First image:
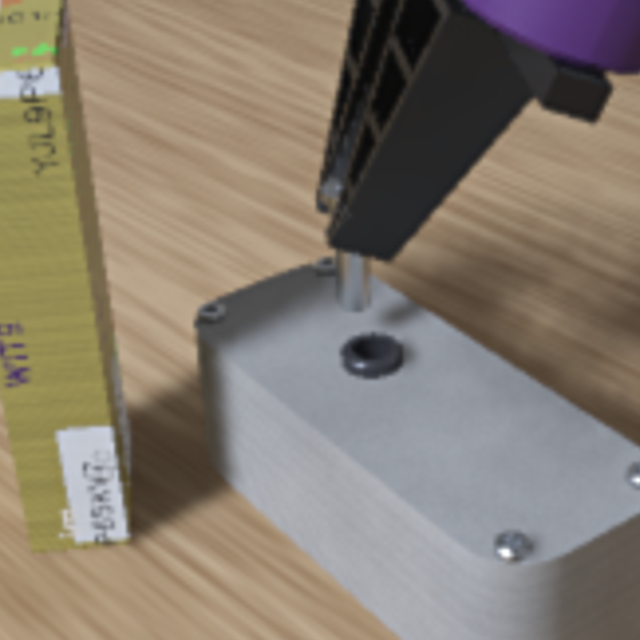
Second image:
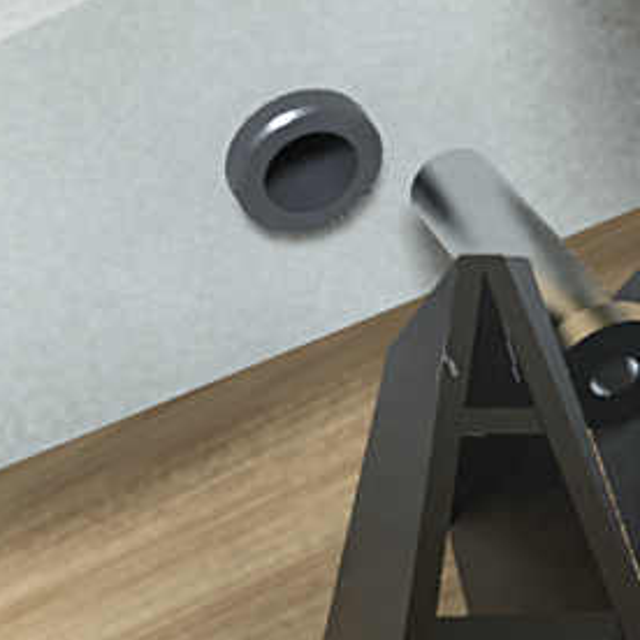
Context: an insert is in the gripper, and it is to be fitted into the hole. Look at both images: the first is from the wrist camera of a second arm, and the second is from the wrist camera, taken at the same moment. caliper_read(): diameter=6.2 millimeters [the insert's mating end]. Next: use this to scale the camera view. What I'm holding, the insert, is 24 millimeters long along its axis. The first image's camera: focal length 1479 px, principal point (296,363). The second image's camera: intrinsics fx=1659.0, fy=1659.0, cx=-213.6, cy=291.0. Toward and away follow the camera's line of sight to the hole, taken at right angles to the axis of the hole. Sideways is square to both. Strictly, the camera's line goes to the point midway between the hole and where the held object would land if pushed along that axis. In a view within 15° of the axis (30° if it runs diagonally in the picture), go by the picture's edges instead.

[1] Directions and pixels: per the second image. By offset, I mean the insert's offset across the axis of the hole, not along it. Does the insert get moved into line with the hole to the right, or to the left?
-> left
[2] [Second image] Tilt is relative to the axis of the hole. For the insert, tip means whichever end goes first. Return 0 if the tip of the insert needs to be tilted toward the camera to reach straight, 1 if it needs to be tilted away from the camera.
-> 0
